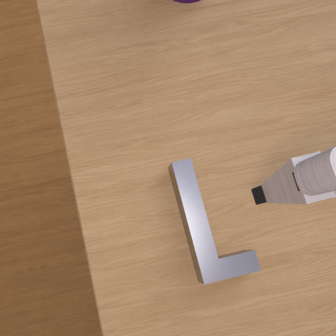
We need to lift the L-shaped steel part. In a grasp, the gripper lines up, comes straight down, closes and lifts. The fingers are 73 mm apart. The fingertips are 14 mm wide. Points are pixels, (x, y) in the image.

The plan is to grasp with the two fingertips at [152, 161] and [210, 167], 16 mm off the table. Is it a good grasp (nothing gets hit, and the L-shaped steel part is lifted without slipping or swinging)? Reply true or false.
false
